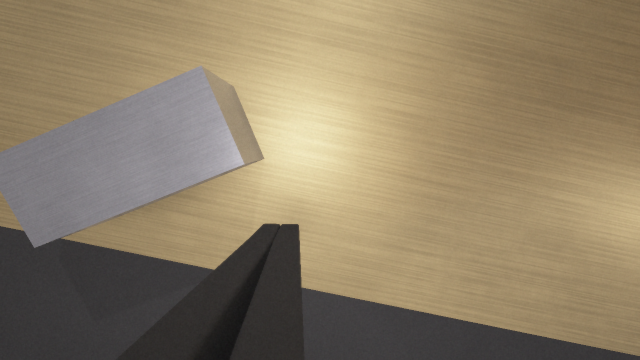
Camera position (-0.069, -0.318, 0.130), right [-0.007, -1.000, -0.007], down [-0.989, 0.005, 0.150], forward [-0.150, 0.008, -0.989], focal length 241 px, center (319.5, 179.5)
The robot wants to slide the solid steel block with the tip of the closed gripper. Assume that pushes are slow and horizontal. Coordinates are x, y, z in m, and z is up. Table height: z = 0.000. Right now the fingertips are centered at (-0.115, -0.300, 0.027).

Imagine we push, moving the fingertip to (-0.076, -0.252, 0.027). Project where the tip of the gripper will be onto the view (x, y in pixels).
(165, 159)

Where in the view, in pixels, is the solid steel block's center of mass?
(144, 159)

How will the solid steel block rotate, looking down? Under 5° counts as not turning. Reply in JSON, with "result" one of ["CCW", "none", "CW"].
{"result": "CCW"}

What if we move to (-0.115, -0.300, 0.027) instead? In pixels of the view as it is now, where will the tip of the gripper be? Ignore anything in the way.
(282, 247)

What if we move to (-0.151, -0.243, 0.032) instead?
(156, 326)

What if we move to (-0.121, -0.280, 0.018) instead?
(244, 249)
